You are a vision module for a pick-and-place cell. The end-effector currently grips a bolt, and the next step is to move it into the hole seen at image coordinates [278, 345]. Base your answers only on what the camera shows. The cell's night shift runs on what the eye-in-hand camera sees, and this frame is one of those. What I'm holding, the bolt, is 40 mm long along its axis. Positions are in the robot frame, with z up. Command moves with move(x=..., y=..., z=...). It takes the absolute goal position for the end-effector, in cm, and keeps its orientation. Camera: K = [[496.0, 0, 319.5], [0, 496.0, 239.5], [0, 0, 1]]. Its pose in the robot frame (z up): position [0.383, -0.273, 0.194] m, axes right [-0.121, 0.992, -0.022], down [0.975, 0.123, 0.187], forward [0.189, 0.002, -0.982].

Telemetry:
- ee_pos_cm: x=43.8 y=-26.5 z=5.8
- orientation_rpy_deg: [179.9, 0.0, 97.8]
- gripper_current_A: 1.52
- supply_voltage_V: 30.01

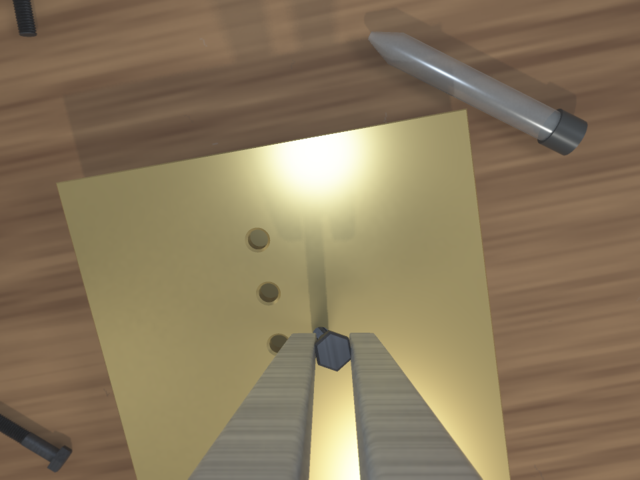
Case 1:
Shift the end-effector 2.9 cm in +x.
move(x=46.7, y=-26.5, z=5.8)
